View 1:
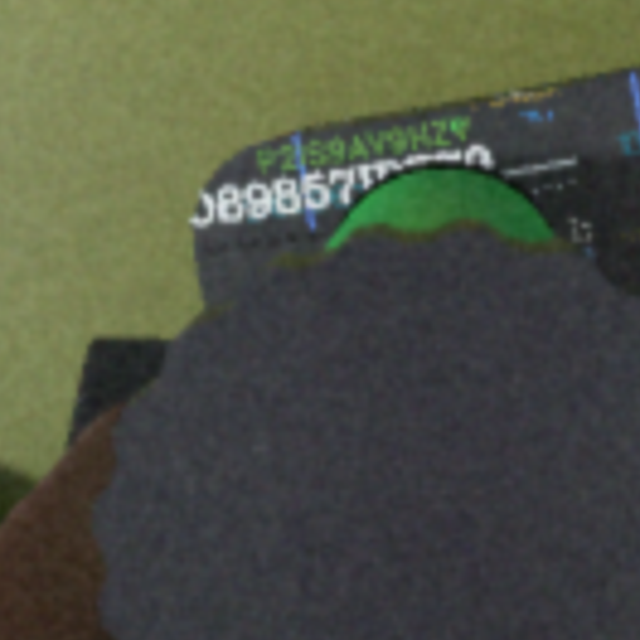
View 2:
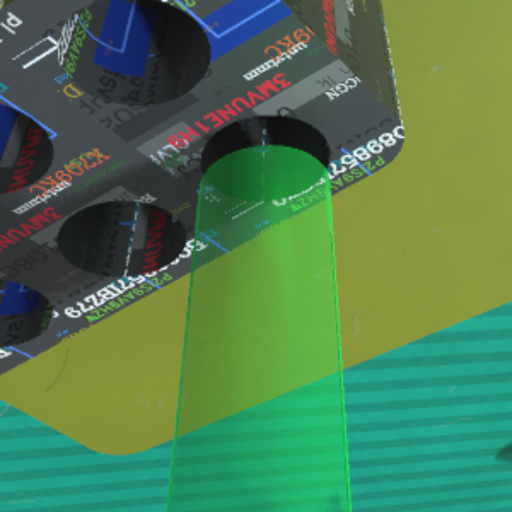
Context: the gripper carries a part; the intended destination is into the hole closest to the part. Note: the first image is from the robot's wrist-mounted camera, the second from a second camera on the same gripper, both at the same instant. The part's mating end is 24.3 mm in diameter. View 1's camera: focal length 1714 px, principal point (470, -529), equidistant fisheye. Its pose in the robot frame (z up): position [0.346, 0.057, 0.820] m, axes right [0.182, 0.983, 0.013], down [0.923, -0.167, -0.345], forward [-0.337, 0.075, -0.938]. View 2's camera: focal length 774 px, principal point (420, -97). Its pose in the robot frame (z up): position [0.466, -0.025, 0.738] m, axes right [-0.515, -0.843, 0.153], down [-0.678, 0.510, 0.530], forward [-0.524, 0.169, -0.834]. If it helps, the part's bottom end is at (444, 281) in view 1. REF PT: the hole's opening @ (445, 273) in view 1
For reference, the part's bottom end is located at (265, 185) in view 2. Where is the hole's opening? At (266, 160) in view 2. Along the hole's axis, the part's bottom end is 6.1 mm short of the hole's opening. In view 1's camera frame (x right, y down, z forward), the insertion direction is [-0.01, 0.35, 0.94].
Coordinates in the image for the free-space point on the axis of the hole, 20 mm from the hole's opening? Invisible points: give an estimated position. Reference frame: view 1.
(444, 296)

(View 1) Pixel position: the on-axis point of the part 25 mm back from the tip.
(444, 314)

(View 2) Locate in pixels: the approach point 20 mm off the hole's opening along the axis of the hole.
(264, 252)

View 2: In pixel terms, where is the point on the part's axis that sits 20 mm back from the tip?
(263, 283)

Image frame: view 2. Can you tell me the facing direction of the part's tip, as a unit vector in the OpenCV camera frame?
[-0.15, -0.53, 0.83]

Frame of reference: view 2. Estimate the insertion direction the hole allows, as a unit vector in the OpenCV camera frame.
[-0.15, -0.53, 0.83]

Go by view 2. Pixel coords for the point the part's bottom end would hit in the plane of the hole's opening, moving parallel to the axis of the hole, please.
(266, 159)

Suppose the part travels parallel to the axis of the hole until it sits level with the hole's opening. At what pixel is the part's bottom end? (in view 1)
(444, 275)
